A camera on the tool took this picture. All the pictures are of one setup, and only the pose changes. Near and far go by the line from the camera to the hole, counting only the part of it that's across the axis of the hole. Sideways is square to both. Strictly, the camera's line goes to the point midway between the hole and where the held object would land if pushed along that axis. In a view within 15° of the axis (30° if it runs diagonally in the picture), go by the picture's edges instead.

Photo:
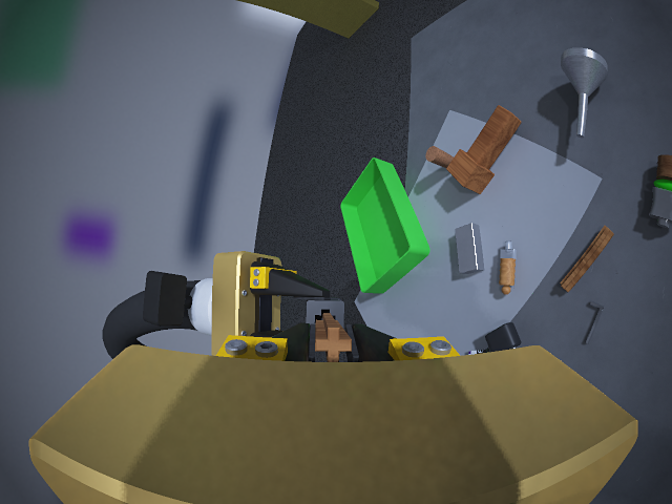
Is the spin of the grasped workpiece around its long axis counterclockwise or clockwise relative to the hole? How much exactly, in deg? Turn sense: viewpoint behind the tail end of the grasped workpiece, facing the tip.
0 deg

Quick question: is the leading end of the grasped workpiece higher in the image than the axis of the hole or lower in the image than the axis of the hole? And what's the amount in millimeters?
0.0 mm

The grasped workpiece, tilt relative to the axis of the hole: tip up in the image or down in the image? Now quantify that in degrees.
0 deg

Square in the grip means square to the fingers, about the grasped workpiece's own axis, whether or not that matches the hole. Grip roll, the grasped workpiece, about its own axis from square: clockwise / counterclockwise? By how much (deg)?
0 deg

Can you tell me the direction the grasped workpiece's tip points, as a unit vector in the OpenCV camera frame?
[-0.07, 0.14, 0.99]

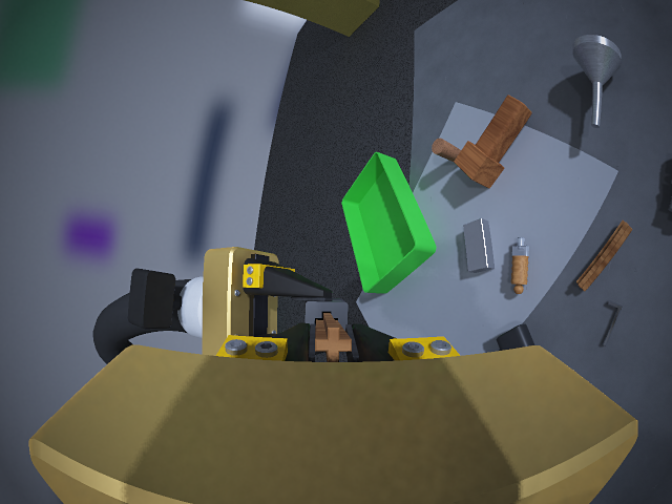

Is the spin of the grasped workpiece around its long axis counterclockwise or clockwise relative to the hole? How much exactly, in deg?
0 deg

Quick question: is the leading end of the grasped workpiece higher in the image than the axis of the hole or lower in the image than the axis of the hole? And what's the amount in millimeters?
0.0 mm

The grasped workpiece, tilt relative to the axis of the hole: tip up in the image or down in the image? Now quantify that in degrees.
0 deg

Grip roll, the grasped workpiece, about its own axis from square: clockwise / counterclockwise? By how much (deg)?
0 deg

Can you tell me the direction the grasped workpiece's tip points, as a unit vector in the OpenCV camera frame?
[-0.06, 0.14, 0.99]

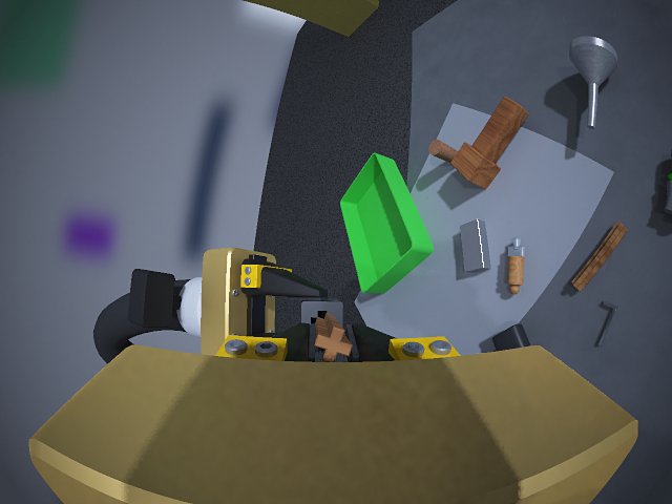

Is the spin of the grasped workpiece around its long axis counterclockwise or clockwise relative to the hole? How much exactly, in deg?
Clockwise, 17 deg

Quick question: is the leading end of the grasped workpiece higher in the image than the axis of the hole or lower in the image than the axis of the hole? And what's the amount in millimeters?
Lower, 0.1 mm

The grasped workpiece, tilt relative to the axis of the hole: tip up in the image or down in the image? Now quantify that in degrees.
0 deg

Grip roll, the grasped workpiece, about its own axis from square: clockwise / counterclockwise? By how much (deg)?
Clockwise, 17 deg

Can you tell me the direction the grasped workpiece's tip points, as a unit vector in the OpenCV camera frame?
[-0.07, 0.14, 0.99]

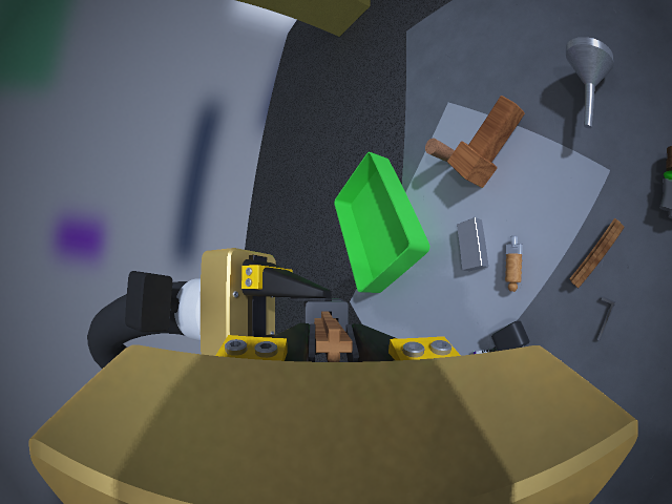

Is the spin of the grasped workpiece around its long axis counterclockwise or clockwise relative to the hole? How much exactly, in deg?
Clockwise, 1 deg

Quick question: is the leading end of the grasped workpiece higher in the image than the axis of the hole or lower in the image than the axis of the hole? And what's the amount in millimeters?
Higher, 1.2 mm

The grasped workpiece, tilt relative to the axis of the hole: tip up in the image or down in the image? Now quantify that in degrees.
Up, 1 deg

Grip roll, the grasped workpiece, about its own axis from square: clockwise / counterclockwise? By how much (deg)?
0 deg

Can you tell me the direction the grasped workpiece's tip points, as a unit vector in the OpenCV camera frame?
[-0.08, 0.12, 0.99]

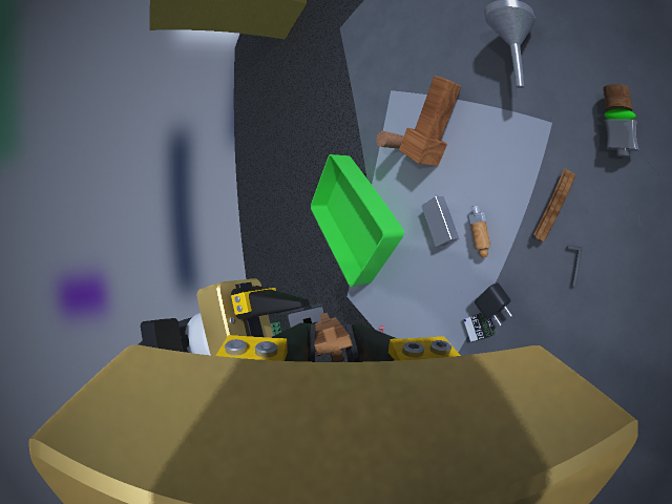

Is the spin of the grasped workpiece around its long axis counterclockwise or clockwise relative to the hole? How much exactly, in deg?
Counterclockwise, 3 deg

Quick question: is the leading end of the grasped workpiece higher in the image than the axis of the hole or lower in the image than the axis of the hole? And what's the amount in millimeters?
Higher, 7.5 mm

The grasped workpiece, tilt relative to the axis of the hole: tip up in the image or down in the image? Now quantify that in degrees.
0 deg

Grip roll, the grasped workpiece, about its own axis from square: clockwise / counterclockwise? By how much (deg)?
Counterclockwise, 18 deg

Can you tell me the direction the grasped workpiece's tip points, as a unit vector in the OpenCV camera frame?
[-0.07, 0.14, 0.99]

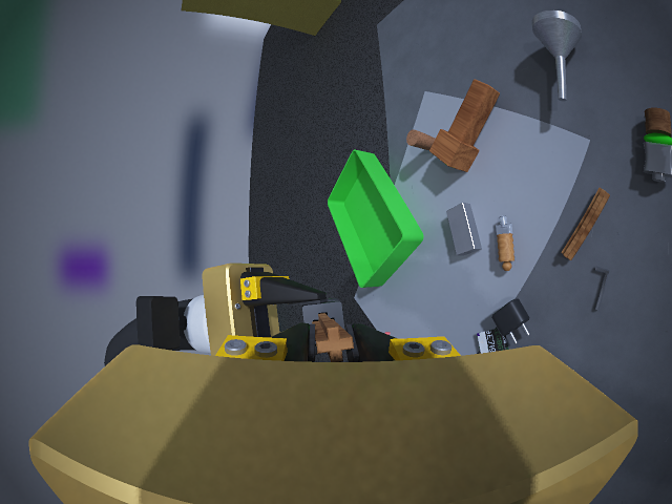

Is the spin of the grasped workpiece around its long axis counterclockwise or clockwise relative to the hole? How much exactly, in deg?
Counterclockwise, 1 deg

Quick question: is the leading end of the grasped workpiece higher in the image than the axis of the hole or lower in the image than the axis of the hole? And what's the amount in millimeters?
Higher, 1.4 mm

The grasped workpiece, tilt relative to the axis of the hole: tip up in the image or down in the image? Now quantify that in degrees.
0 deg

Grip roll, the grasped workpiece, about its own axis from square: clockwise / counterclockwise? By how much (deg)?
Counterclockwise, 8 deg

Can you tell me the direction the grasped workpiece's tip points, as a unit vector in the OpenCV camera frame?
[-0.10, 0.14, 0.98]

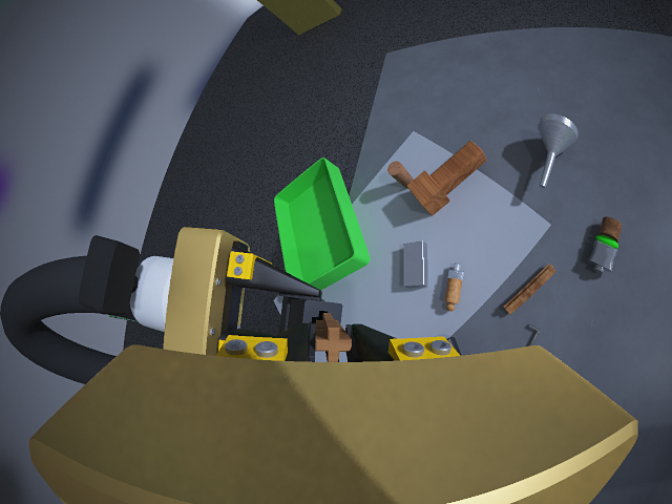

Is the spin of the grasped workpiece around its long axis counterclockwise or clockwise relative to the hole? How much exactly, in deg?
Counterclockwise, 6 deg

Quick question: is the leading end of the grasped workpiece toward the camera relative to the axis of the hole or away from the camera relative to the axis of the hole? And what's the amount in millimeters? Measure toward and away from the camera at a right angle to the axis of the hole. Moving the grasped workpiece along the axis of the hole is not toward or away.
0.0 mm

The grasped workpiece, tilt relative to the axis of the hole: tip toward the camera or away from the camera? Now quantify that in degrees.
Away, 23 deg

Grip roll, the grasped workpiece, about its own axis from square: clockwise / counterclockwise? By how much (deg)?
0 deg

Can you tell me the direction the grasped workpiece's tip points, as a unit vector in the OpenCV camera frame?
[-0.07, 0.14, 0.99]

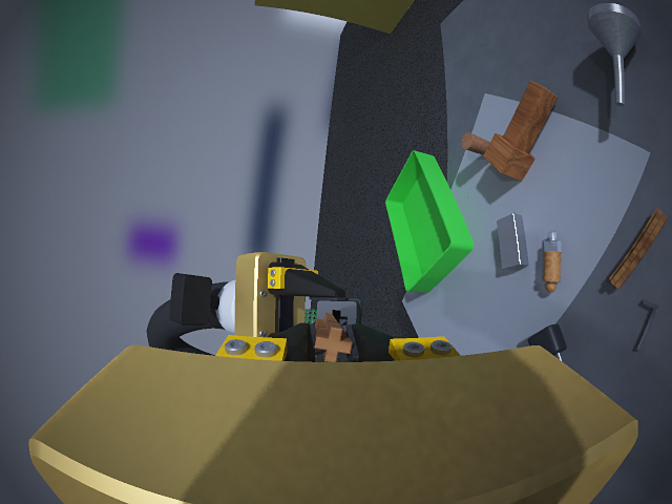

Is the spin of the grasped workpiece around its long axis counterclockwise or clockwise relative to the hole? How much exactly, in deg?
Clockwise, 9 deg

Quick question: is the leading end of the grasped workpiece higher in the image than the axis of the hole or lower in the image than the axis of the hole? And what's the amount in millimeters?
0.0 mm

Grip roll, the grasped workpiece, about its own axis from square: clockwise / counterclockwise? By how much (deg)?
Clockwise, 9 deg

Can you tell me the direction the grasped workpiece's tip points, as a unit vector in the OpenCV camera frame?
[-0.07, 0.14, 0.99]
